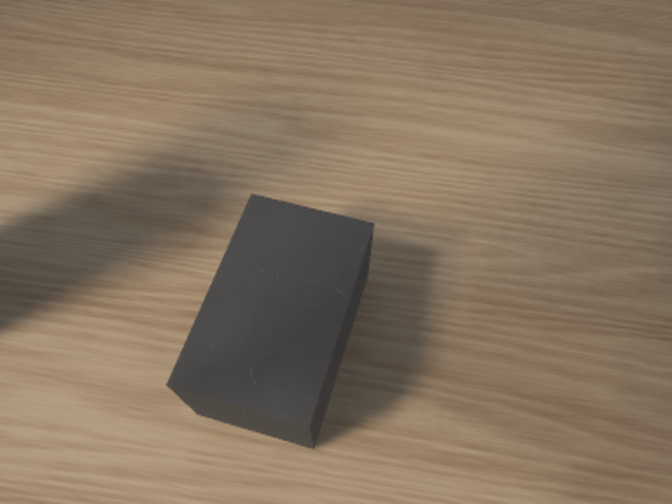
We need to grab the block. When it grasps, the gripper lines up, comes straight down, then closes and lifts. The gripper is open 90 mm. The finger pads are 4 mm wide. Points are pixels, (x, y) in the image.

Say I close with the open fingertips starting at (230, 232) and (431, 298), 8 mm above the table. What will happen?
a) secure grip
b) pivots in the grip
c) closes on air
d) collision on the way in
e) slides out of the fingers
a
